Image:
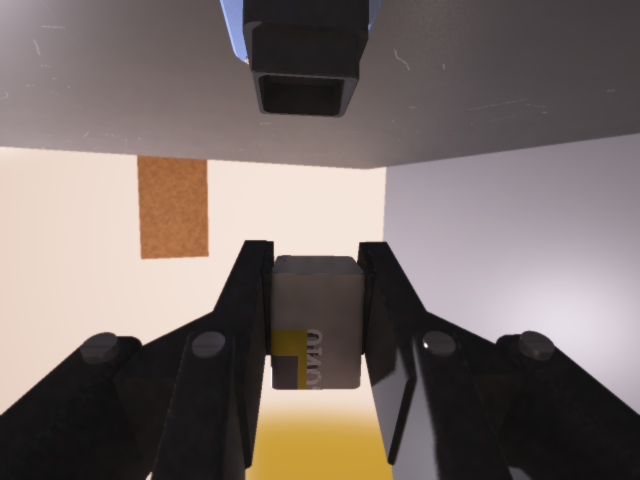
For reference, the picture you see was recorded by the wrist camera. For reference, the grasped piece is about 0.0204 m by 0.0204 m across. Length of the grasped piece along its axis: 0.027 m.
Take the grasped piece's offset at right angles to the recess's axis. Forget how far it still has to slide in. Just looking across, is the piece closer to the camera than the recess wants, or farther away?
closer

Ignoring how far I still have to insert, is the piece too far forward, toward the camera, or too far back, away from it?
It's too far forward.

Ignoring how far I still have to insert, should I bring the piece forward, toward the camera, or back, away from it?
I should bring it back.

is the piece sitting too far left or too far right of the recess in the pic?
too far right

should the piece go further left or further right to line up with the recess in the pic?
further left

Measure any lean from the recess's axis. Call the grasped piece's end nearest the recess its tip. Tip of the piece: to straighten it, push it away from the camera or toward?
Away

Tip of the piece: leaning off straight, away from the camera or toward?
Toward

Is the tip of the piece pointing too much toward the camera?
Yes
